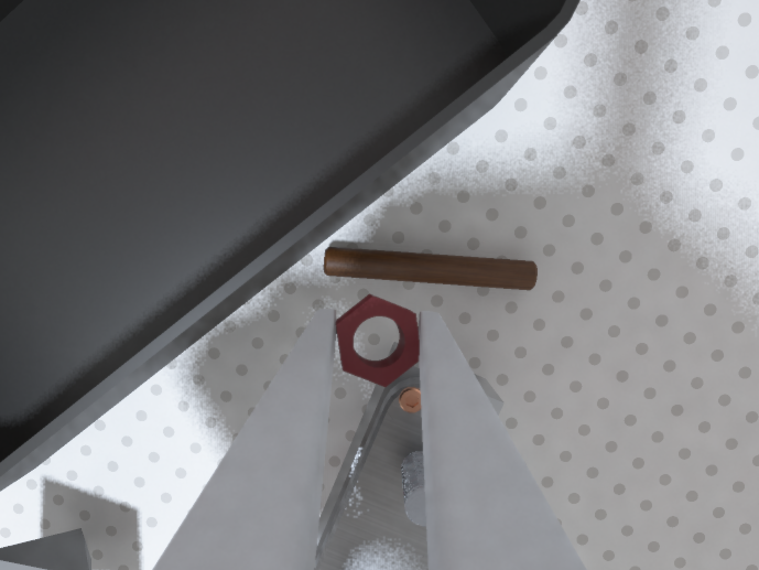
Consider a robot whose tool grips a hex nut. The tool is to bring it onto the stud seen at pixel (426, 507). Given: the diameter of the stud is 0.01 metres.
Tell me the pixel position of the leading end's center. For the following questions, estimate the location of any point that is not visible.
(375, 336)
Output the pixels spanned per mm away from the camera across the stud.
4.2
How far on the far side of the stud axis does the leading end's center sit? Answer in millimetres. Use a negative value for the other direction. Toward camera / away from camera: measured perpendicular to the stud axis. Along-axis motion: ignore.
-40
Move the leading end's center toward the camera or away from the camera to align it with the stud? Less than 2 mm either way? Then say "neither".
away
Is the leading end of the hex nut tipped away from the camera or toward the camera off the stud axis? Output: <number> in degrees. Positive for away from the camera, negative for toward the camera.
1
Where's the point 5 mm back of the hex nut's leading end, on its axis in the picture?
(377, 339)
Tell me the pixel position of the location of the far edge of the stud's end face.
(428, 527)
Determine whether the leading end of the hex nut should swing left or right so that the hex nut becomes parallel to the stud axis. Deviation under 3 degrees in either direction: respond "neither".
right
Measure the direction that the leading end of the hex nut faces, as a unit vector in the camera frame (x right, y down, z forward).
[-0.06, -0.12, 0.99]
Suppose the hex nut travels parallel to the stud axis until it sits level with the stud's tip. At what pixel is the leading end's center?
(375, 335)
